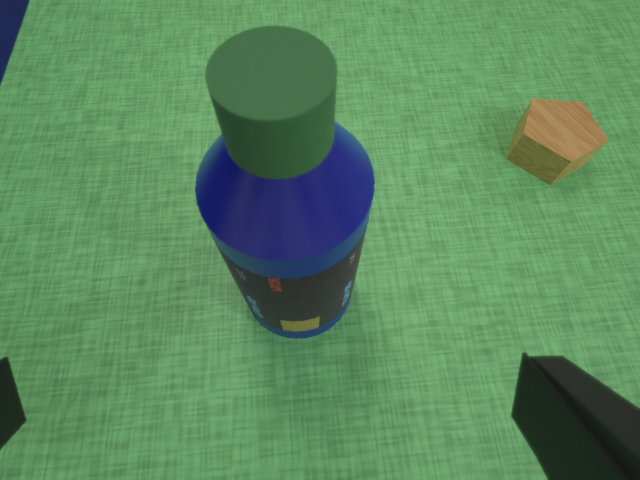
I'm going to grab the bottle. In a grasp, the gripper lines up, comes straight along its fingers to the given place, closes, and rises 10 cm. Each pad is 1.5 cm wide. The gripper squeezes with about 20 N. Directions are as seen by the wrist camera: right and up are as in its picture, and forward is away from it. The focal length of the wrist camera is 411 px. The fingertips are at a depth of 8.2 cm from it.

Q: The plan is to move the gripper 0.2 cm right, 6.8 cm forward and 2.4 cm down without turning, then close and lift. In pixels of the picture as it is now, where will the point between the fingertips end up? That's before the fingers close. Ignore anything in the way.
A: (297, 387)

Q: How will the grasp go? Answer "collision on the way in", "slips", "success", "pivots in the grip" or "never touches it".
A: never touches it

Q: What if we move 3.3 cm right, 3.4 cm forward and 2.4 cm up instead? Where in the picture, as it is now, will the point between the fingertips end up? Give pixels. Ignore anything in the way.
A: (398, 258)

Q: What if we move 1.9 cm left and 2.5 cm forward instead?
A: (209, 352)

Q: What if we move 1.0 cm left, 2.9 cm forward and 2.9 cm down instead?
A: (243, 454)

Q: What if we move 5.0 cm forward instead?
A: (287, 331)
